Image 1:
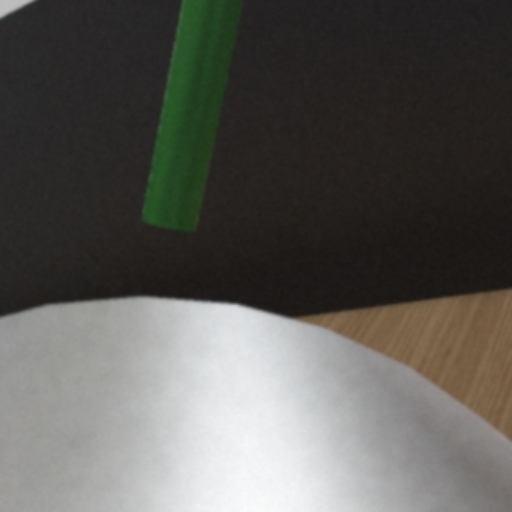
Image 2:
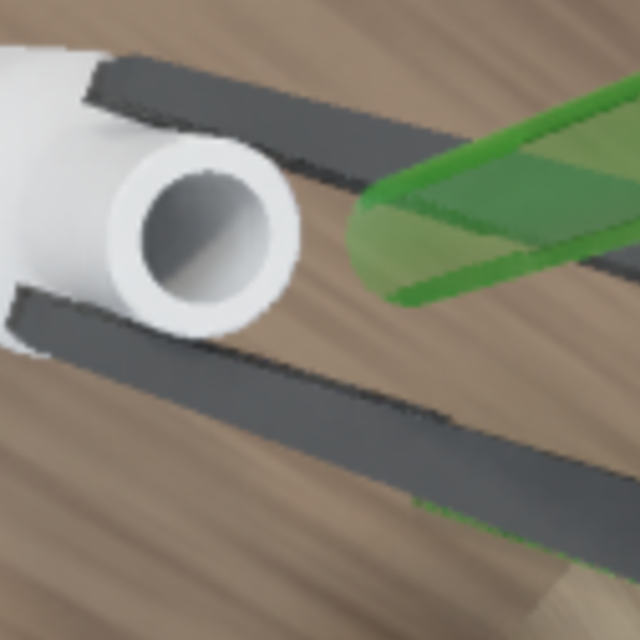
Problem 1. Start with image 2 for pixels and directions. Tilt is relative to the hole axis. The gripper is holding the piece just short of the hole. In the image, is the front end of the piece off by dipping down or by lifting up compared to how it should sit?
down
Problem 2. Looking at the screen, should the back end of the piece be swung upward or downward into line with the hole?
downward
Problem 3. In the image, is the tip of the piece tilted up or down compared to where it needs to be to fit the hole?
down
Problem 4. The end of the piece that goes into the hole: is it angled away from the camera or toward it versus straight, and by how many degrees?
Away from the camera, 3°
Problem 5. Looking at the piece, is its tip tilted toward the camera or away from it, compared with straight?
away
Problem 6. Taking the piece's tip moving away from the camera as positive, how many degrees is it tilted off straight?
3°
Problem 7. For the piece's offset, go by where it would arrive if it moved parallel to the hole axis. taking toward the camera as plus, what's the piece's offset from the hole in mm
-9 mm
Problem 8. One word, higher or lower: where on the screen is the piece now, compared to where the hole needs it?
higher
